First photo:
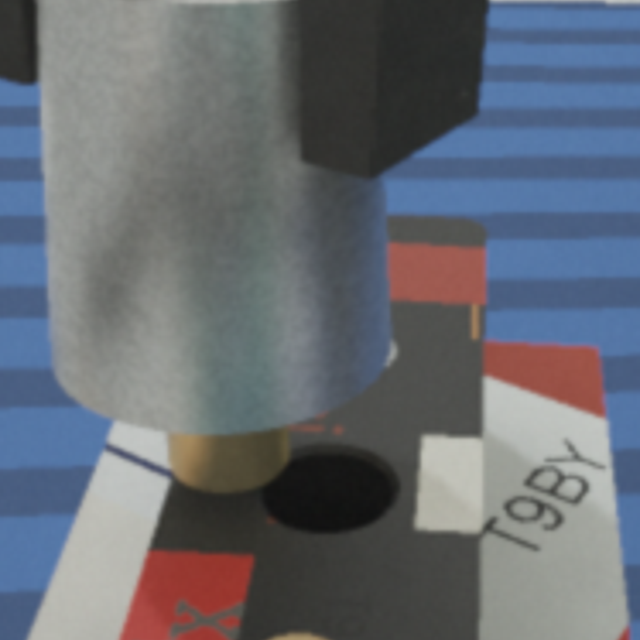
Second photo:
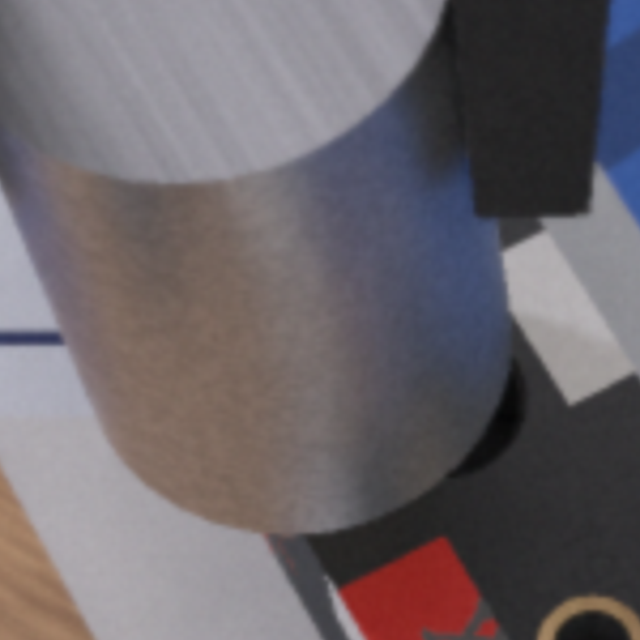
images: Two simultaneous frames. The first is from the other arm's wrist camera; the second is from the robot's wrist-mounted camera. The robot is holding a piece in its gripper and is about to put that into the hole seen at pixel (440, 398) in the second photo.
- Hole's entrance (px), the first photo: x=327, y=486
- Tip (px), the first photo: x=229, y=458
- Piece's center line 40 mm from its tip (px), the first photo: x=215, y=100
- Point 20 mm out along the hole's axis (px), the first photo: x=329, y=323
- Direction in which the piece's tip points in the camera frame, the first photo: [-0.04, 0.90, 0.43]
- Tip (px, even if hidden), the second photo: x=322, y=427
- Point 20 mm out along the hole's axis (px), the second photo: x=429, y=269
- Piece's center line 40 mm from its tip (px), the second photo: x=235, y=117
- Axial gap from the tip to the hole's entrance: 1.6 mm
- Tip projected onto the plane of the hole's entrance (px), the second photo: x=324, y=436
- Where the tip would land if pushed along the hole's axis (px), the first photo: x=229, y=471
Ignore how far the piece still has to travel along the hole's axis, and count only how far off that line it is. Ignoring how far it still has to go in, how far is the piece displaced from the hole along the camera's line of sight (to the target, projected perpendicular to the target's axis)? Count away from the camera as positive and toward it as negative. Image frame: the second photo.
-2.1 mm
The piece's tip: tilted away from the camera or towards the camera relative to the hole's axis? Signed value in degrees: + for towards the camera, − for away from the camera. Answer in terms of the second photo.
2
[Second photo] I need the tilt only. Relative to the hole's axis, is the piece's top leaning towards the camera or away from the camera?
Away
